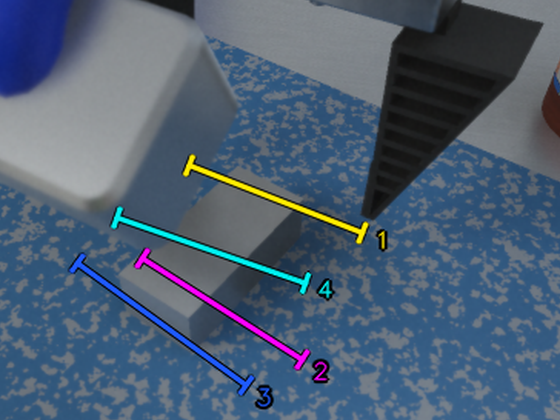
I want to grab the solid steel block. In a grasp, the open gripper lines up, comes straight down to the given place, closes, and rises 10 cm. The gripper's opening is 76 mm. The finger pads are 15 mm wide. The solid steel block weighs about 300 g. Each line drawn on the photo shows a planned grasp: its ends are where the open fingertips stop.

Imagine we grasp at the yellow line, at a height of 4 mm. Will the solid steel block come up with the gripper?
No.
